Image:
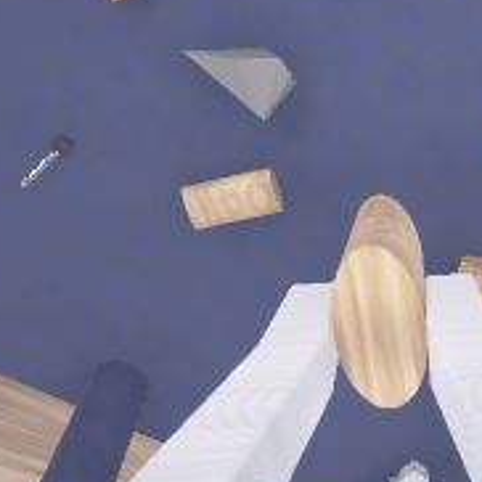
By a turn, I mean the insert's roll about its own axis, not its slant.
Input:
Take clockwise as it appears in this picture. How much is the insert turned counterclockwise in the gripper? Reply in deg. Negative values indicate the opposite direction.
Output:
+4.8
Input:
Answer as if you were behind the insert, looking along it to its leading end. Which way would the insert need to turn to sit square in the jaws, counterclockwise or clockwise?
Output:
clockwise
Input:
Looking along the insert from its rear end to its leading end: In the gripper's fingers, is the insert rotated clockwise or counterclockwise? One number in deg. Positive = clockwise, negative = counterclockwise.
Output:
-4.8
